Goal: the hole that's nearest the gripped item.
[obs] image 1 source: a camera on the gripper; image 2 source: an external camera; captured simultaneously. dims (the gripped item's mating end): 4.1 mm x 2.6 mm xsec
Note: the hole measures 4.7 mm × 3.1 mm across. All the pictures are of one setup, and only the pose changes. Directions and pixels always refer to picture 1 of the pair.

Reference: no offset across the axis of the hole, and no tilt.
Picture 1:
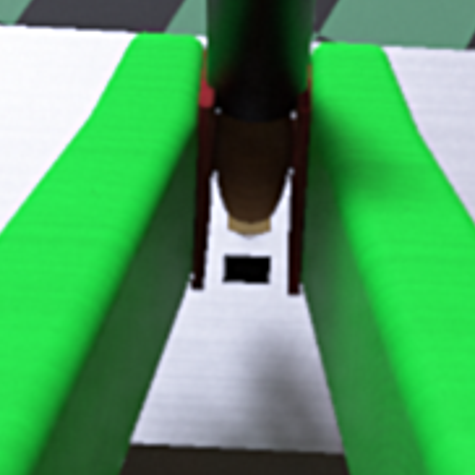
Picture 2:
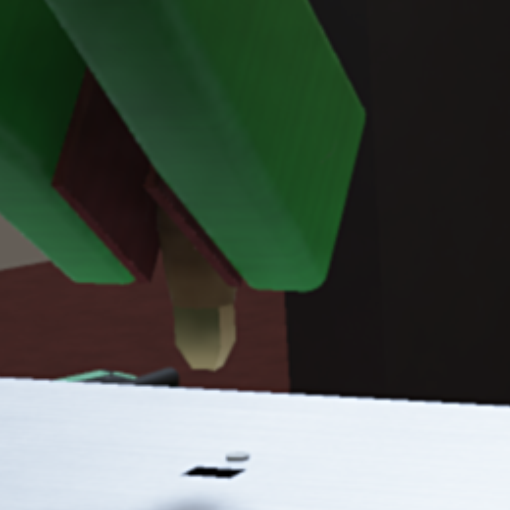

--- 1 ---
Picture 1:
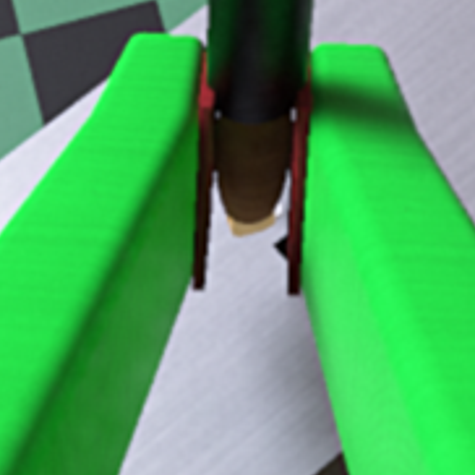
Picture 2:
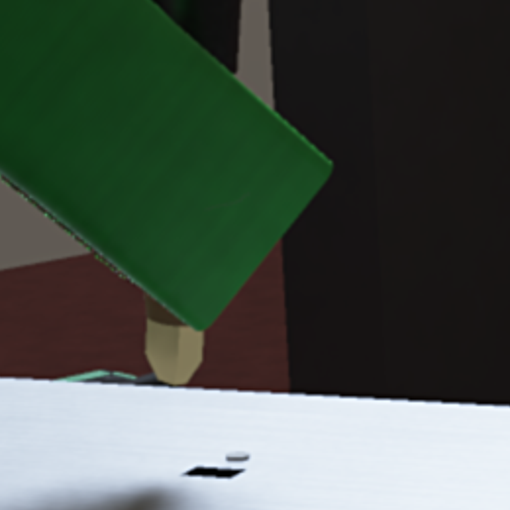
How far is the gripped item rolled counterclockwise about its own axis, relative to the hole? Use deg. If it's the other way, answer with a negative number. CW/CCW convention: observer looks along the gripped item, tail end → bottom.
-22
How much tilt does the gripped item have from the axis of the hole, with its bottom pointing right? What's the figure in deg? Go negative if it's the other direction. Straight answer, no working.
-6
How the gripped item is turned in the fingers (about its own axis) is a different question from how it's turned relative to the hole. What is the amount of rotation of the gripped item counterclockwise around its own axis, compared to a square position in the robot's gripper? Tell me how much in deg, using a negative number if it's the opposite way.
20
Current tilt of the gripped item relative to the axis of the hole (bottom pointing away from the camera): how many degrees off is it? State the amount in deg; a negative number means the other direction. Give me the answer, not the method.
-4
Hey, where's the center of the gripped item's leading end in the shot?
[249, 228]
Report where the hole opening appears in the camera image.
[300, 241]
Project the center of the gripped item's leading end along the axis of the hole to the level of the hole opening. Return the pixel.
[254, 255]

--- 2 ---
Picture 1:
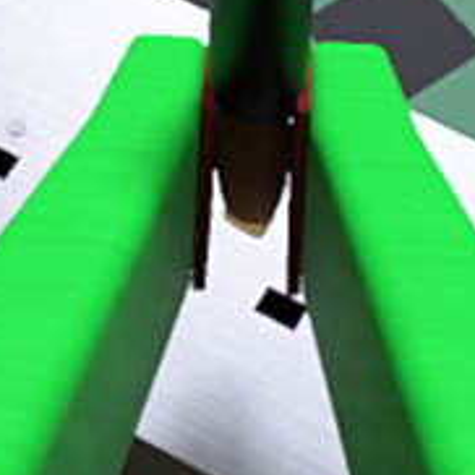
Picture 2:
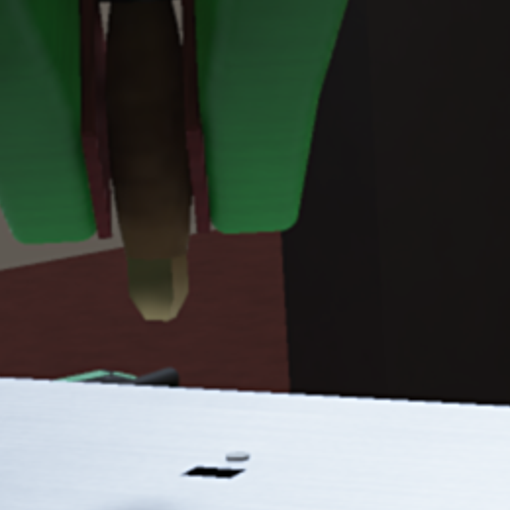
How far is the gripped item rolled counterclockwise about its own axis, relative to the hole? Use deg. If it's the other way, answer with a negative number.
-1
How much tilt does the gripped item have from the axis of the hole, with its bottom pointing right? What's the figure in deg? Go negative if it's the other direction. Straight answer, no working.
0
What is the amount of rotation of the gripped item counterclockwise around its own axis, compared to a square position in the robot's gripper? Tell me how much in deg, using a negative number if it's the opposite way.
-27
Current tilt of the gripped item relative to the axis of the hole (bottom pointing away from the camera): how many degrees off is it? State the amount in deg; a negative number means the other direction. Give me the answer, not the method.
0
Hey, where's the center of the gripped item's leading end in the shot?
[248, 228]
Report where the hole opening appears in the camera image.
[281, 308]
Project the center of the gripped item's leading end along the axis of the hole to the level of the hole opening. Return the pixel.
[245, 286]
